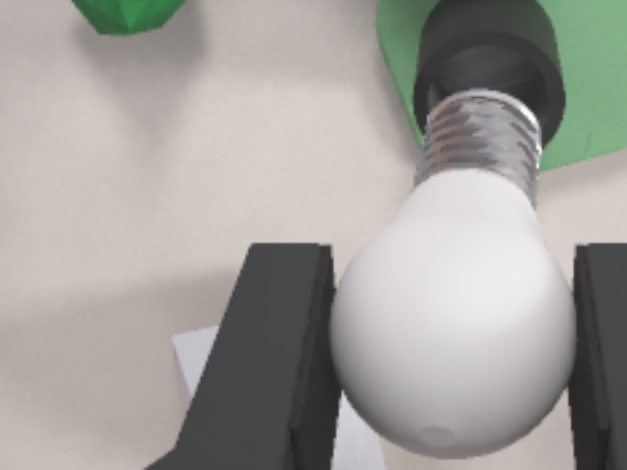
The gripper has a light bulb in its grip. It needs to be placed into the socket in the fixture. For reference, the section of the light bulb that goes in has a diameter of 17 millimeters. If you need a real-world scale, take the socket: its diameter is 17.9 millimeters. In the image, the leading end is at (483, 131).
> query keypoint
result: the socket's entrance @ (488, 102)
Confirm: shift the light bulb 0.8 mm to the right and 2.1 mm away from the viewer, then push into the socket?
Not yet. That move goes the wrong way. Tilt the light bulb's tail end 6° to the right and 15° toward the viewer, pivoting on its leading end. Shift the light bulb 0.8 mm to the right and 2.1 mm toward the viewer. Then guide it straight in.
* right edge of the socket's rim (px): (550, 101)
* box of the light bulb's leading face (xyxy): [430, 90, 537, 171]
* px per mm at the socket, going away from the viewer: 6.2
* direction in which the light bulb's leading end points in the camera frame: [0.11, -0.67, 0.73]
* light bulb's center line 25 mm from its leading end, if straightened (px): (484, 223)
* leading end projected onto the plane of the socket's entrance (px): (483, 115)
